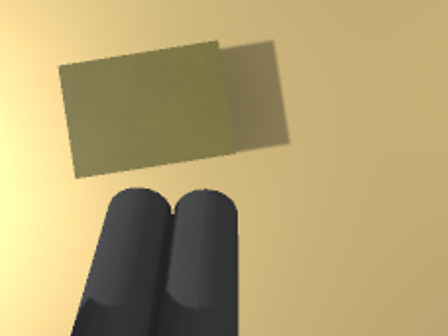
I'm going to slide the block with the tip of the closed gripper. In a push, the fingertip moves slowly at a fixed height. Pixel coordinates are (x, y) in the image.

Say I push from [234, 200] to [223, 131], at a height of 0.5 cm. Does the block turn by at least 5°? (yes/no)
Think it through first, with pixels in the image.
In the image, it goes mostly up.
The center of mass is at [151, 111].
The push's line passes right of the center of mass.
Pushing up, right of the center of mass, turns it counterclockwise.
Answer: yes
